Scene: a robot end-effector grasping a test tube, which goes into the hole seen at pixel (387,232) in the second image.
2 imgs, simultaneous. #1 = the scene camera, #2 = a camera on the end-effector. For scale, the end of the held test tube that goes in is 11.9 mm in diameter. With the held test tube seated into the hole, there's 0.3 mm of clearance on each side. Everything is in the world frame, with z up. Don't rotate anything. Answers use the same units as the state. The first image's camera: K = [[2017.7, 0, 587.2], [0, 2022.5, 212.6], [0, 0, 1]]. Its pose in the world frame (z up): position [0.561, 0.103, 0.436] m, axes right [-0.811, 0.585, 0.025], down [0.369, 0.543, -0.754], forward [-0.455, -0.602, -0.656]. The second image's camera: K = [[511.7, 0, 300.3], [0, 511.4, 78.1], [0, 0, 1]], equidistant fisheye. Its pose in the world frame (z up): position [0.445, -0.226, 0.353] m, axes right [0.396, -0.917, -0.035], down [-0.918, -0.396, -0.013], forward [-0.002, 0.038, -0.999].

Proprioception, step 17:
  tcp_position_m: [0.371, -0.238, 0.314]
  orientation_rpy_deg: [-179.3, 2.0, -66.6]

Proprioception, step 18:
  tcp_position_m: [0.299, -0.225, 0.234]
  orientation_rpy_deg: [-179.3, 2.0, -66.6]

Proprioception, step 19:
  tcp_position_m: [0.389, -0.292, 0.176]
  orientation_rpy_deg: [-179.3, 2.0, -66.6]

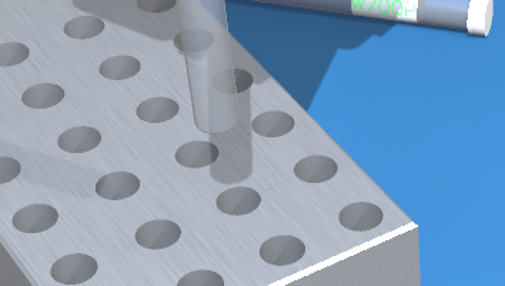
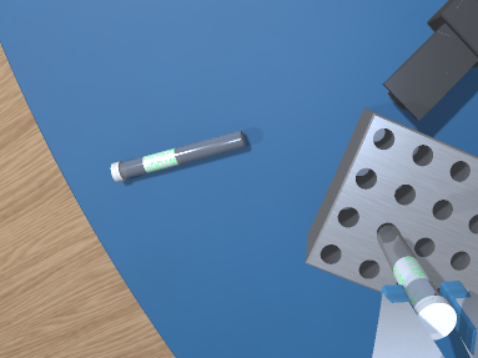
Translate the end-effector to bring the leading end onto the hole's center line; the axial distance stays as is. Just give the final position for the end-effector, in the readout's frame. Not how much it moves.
[0.382, -0.300, 0.176]
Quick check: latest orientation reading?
[-179.3, 2.0, -66.6]
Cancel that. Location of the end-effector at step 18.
[0.299, -0.225, 0.234]
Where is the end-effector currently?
[0.389, -0.292, 0.176]
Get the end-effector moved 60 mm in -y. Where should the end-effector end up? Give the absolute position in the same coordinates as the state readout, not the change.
[0.389, -0.352, 0.176]
